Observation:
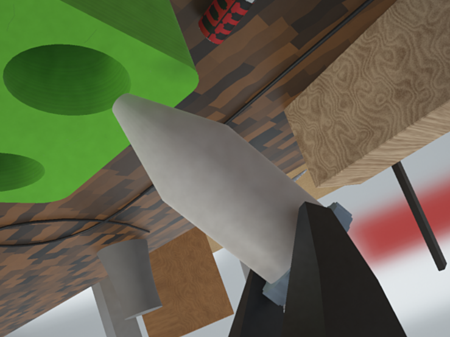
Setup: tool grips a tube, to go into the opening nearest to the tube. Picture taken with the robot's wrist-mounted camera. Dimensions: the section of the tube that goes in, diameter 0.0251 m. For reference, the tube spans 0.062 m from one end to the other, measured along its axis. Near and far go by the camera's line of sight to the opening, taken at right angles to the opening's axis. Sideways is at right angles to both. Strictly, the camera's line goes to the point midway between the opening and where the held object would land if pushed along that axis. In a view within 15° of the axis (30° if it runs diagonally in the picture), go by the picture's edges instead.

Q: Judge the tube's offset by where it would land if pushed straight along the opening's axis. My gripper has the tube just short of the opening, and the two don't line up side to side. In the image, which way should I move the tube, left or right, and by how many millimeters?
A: Left, 8.9 mm
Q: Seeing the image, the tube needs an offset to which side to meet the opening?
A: The left
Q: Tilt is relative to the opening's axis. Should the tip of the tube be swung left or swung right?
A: It should be swung right.
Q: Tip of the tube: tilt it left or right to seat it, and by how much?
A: Right by 32.2°
